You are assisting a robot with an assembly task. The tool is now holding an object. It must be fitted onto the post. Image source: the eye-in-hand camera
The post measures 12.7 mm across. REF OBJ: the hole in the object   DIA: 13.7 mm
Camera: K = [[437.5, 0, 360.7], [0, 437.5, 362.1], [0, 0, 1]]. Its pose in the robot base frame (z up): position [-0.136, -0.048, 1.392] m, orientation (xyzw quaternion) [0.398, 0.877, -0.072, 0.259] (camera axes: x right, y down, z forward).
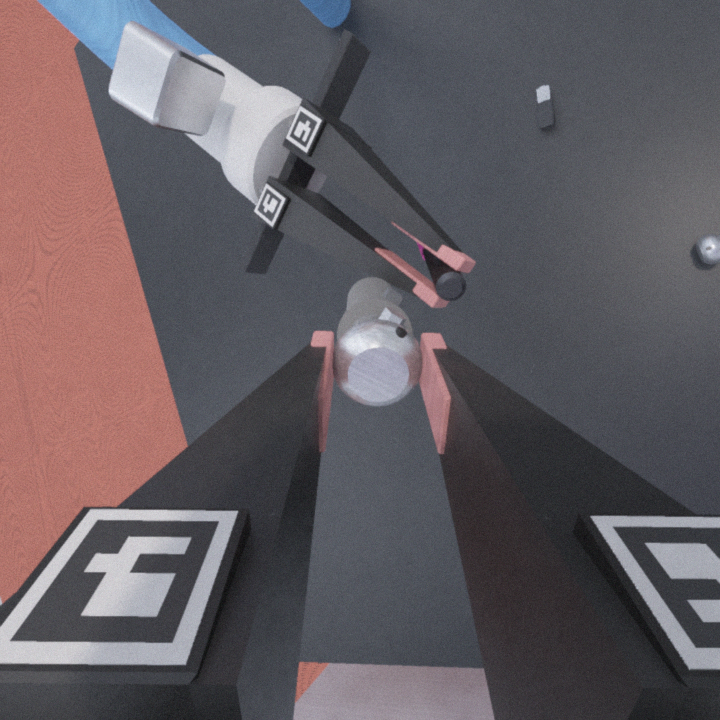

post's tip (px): (451, 288)
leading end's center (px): (371, 301)
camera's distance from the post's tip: 18.9 cm
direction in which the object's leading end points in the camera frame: [0.00, -0.42, 0.91]
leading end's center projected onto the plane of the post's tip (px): (371, 300)
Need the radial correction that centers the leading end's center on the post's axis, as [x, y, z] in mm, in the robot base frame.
[-23.2, 20.2, -14.0]
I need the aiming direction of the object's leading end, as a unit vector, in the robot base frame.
[0.05, -0.59, -0.81]
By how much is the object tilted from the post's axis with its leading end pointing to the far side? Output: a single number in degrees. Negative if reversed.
+1
